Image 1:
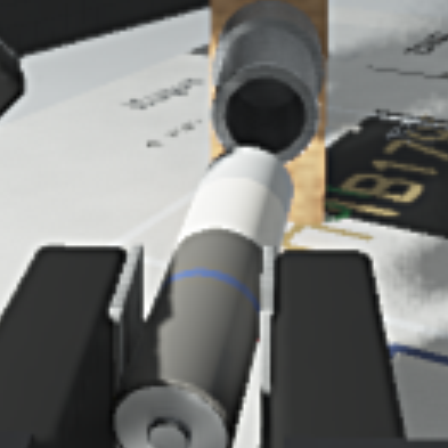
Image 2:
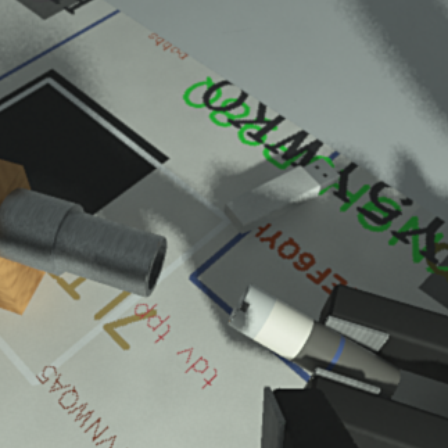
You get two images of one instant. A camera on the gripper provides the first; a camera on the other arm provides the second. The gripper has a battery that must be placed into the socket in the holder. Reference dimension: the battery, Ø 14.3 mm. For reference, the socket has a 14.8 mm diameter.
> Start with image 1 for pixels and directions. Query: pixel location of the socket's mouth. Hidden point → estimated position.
(265,116)

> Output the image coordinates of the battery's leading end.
(249,185)

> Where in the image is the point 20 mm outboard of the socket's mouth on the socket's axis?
(262,153)

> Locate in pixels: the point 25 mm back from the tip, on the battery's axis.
(216,287)

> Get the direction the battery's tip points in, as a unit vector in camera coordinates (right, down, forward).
[0.15, -0.39, 0.91]

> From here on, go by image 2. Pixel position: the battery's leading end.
(238,303)

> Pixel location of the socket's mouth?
(156,267)

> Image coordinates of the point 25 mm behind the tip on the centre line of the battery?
(311,345)

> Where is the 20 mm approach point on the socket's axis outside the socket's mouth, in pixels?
(218,286)

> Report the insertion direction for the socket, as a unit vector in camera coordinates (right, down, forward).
[-0.94, -0.29, 0.20]

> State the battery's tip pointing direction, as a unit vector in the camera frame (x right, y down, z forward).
[-0.86, -0.50, 0.09]

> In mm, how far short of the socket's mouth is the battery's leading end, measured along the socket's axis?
27.3 mm

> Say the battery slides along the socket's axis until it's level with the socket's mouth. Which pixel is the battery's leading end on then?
(154,277)

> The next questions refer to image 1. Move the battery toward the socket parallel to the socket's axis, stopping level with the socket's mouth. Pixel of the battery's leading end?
(254,130)

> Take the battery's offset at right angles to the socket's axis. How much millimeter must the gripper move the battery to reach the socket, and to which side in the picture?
1.8 mm to the right

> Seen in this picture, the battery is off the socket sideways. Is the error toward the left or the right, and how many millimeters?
Toward the left, 1.8 mm

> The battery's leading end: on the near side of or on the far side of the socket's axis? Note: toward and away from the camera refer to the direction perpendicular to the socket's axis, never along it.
far side

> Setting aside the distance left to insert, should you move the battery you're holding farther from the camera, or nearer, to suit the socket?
Nearer

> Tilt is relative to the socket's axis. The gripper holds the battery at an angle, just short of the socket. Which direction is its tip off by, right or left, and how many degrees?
Right, 7 degrees

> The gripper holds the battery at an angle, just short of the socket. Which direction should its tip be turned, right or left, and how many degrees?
Left, 7 degrees

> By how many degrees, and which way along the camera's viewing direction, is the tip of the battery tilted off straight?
12° toward the camera

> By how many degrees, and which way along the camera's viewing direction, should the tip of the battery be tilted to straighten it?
12° away from the camera

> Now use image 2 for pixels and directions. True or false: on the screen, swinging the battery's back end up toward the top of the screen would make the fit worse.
False
